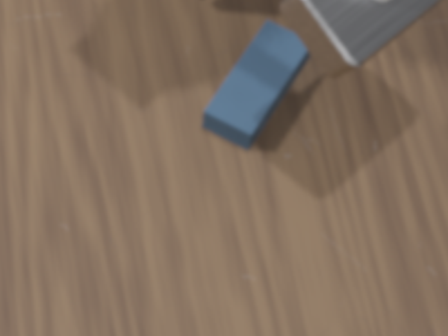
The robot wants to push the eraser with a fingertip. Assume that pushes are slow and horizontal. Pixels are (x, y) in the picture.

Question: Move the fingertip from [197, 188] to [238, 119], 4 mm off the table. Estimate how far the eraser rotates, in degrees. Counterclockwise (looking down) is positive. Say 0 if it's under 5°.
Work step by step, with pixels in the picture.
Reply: In the picture, it goes mostly up.
The center of mass is at [257, 84].
The push's line passes through the center of mass.
Pushing up, through the center of mass, slides it with almost no turn.
Answer: 0
